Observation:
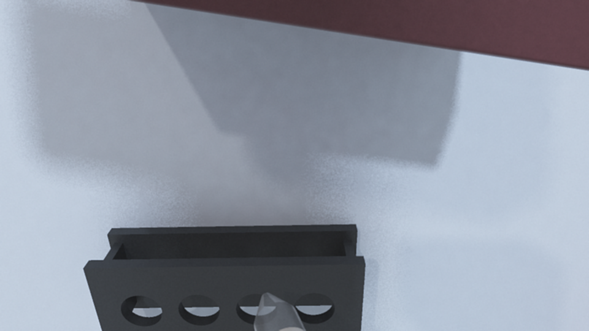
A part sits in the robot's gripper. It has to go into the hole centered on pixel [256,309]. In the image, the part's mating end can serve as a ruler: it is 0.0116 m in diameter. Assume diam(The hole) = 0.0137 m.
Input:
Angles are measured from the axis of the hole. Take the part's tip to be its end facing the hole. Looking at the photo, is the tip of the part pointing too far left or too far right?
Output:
It's pointing too far left.
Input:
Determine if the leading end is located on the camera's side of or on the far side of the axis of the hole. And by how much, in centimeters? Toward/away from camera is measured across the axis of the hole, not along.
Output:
1.9 cm to the camera's side
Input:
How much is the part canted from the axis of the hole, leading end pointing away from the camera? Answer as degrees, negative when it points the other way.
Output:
9
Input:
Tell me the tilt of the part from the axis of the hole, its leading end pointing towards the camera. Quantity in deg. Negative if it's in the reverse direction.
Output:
-9
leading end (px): (266, 297)
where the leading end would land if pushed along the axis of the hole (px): (269, 264)
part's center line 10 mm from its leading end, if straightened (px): (263, 324)
